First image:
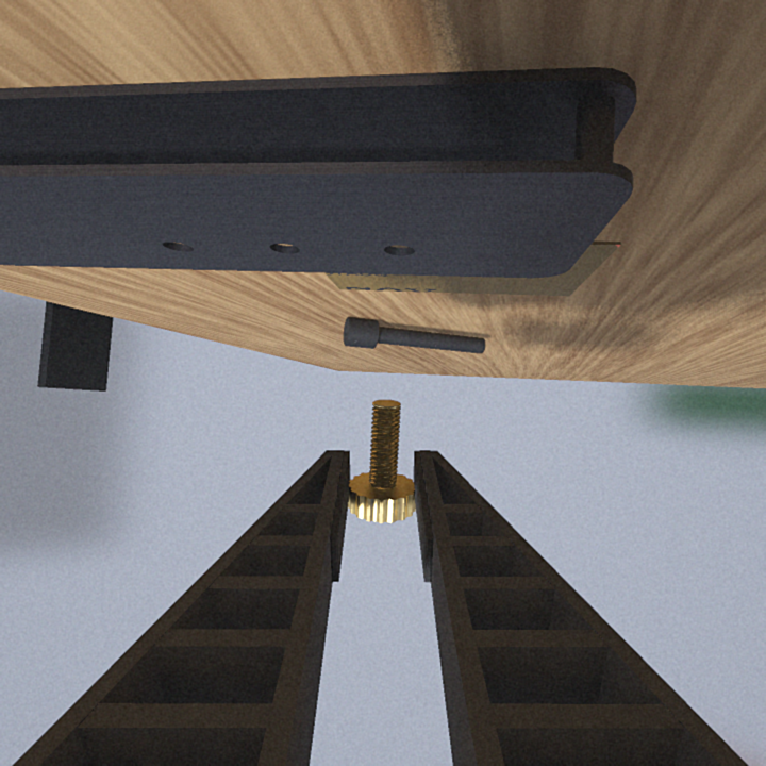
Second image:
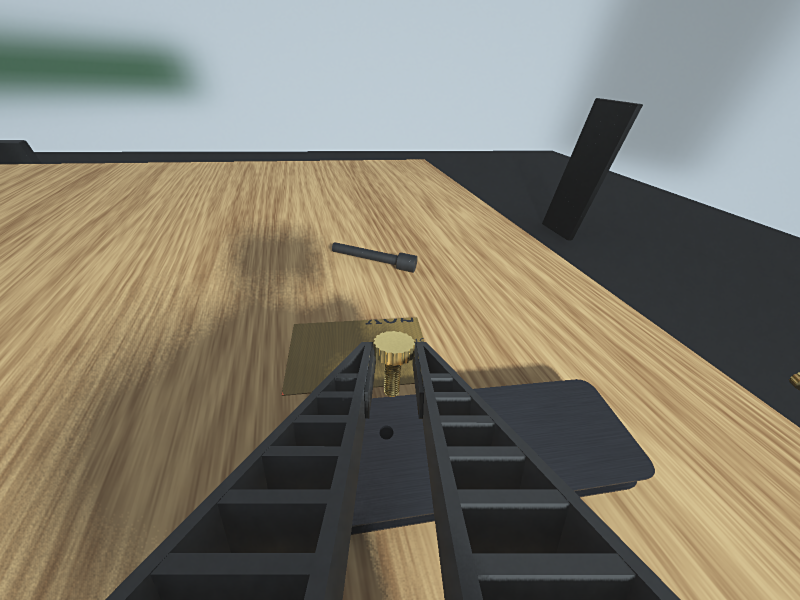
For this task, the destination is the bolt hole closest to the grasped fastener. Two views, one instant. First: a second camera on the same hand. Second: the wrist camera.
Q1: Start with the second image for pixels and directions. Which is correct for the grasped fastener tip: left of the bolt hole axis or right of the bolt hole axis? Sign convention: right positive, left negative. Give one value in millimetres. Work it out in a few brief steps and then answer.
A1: Leading end at [391, 391], bolt hole at [386, 432]
Gap along the axis ≈ 30.6 mm
Pushed straight in, it lands at [387, 429]
Its miss has a component of 1.0 px right
Scale that way ≈ 2.23 px/mm
Offset = 1.0 / 2.23 = 0.4 mm
=> 0.4
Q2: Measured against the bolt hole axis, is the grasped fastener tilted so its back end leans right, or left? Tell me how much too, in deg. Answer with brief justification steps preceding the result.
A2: Leading end at [391, 391]
20 mm back along its center line: [393, 347]
If it were straight, that would be at [394, 358]
The difference has a component of 2.1 px left
At about 2.93 px/mm, that's 2.1 / 2.93 = 0.7 mm
Its back end leans asin(0.7 / 20) = 2° that way, so its leading end points right
=> 2 degrees left
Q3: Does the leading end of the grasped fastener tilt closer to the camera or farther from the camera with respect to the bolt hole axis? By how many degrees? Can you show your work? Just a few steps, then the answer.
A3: If it were straight, the grasped fastener would be seen about 32° from end-on
It's seen about 48° from end-on
Its back end leans 48 - 32 = 16° farther from the camera, so its leading end points closer to the camera
=> 16 degrees closer
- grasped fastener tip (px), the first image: [386, 402]
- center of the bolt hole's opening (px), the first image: [399, 250]
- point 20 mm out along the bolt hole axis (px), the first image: [393, 349]
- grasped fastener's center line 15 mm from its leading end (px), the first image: [383, 472]
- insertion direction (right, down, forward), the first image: [0.06, -1.00, 0.05]
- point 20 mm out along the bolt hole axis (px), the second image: [388, 409]
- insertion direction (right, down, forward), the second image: [-0.06, 0.76, 0.65]
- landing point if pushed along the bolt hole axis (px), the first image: [396, 252]
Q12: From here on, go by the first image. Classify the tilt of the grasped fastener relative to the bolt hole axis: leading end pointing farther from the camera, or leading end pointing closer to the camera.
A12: closer
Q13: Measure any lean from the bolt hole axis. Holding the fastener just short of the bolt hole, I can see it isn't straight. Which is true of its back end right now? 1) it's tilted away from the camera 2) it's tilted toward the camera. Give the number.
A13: 1
